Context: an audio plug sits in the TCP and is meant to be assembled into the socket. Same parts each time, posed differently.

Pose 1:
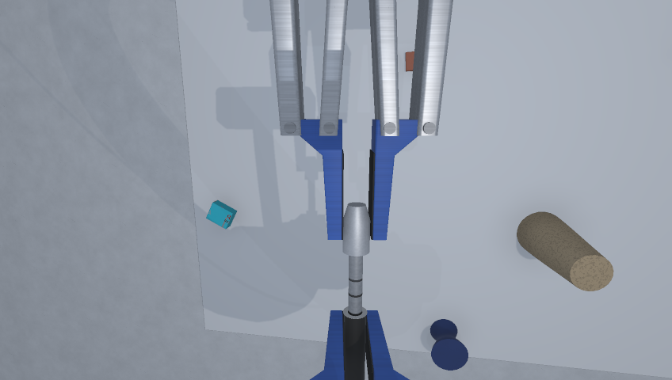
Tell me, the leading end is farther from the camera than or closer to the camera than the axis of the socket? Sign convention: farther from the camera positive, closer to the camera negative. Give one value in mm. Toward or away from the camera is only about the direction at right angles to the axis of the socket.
0
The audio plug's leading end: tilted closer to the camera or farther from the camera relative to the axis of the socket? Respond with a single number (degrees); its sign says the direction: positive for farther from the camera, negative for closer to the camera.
0
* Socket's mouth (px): (355,311)

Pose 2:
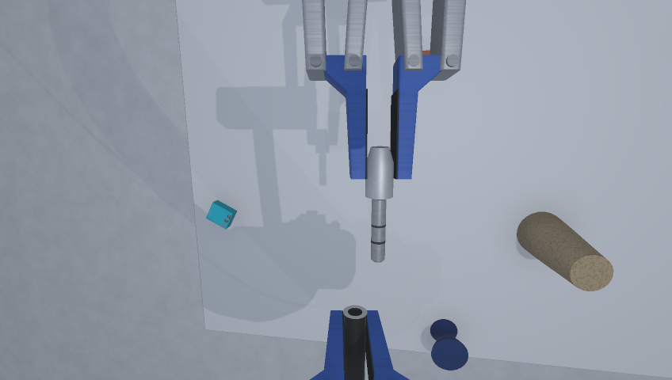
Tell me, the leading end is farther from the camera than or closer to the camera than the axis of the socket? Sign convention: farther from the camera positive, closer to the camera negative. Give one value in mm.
+3
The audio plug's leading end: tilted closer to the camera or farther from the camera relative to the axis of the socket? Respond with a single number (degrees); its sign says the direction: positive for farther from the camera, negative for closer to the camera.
0
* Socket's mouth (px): (355,311)

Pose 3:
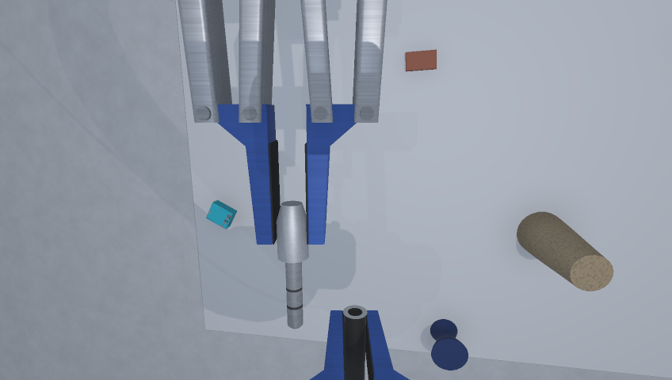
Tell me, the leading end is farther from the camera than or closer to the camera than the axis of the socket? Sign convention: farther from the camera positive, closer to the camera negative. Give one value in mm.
-18
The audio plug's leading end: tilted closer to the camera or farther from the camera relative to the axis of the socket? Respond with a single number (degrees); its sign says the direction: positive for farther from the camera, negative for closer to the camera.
0
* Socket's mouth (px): (355,311)

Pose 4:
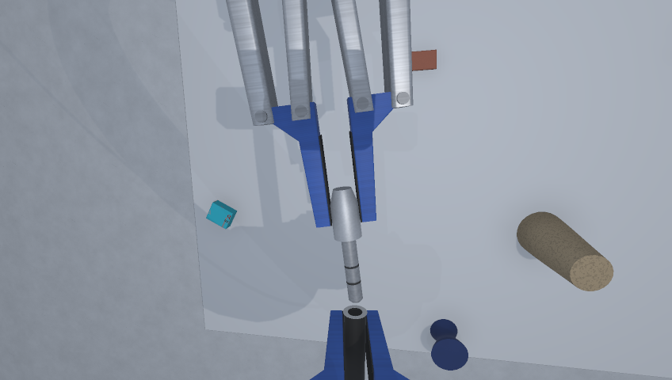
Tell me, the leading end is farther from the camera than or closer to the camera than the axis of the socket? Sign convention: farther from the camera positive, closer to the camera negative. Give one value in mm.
-4
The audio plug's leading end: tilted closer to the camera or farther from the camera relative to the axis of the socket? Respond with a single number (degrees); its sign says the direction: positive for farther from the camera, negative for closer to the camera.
-1
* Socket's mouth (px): (355,311)

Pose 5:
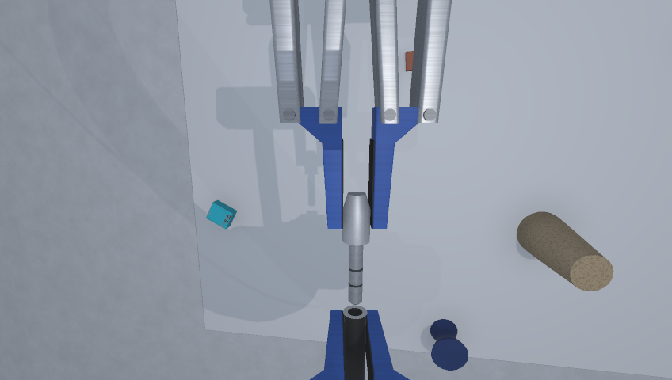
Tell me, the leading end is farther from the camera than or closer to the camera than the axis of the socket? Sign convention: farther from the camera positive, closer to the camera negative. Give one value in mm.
0
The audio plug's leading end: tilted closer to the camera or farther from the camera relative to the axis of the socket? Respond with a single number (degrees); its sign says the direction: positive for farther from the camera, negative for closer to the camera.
0
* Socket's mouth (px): (355,311)

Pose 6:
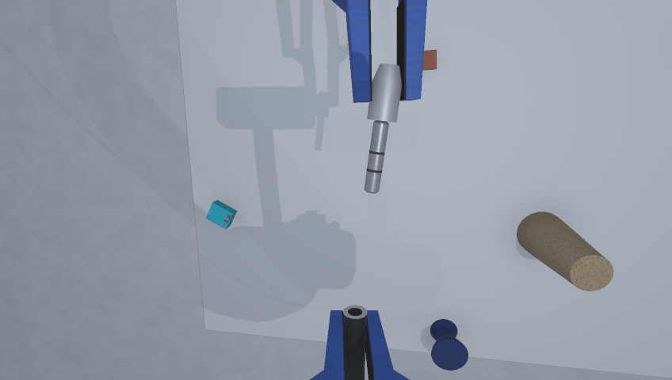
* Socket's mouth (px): (355,311)

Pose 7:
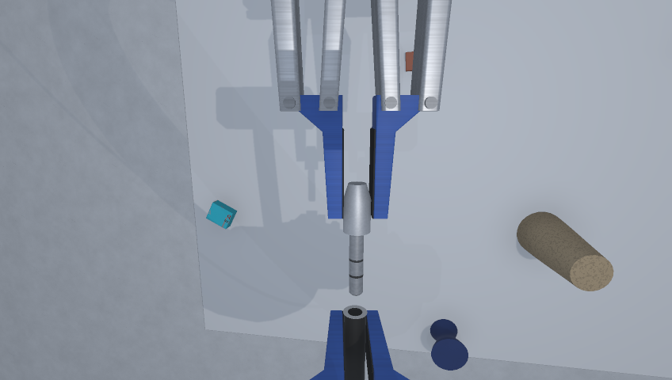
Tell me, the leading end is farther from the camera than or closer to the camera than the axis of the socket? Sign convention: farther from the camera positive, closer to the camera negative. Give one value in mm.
0
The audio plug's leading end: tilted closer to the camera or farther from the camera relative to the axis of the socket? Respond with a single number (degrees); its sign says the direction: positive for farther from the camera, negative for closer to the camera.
0
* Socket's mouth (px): (355,311)

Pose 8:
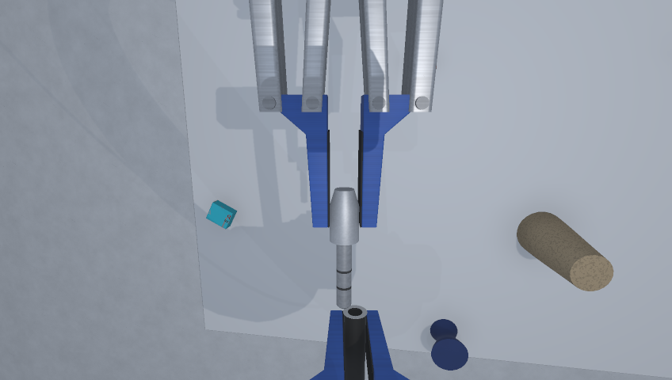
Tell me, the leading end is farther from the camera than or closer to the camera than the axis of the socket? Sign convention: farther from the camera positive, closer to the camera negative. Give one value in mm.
-10
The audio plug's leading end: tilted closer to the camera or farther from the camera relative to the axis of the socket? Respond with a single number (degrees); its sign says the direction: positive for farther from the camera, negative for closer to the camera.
0
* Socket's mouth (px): (355,311)
